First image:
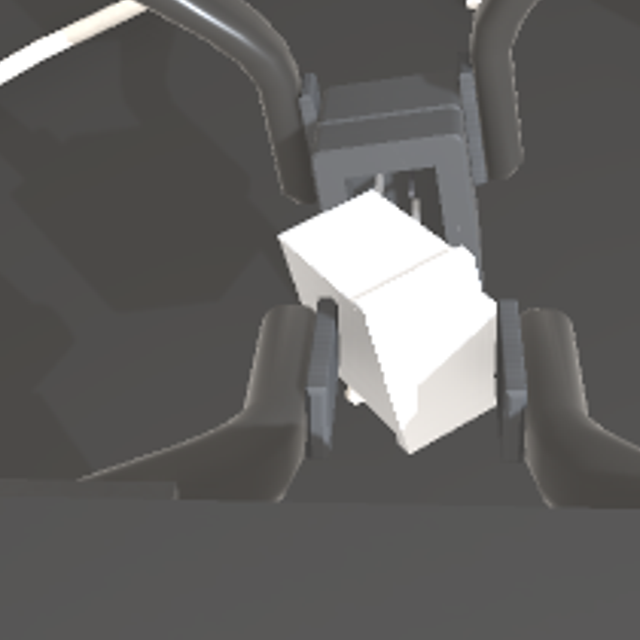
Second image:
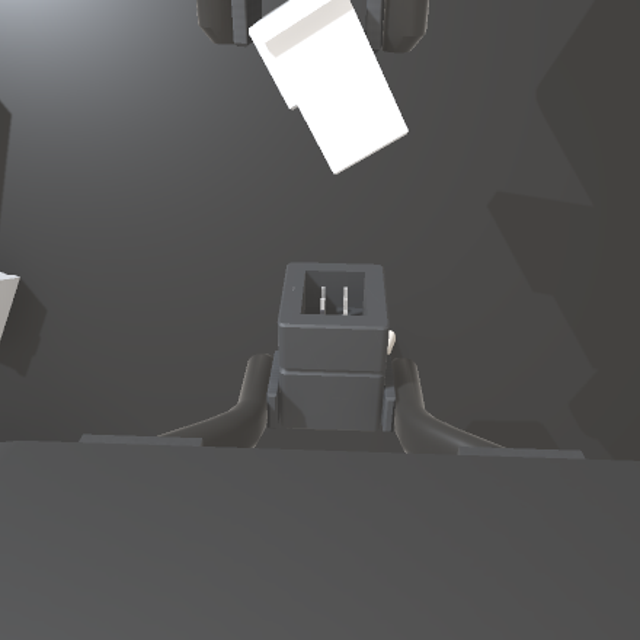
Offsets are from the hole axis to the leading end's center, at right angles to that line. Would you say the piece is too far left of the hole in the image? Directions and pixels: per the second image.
No
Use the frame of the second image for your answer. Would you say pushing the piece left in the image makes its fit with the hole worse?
No
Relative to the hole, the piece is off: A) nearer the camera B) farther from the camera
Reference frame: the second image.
A
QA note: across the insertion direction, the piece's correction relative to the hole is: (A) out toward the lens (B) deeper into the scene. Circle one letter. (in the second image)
B
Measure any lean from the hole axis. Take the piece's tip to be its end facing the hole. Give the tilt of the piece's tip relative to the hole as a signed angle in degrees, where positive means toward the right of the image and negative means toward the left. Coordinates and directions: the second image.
+30°
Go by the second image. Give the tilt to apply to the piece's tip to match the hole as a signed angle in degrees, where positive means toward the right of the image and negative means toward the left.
-30°
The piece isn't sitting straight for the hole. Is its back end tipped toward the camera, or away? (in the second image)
Away
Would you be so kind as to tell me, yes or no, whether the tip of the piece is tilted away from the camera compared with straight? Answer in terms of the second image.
No
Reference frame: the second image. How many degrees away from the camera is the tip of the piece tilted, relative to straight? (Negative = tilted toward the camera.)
-2°
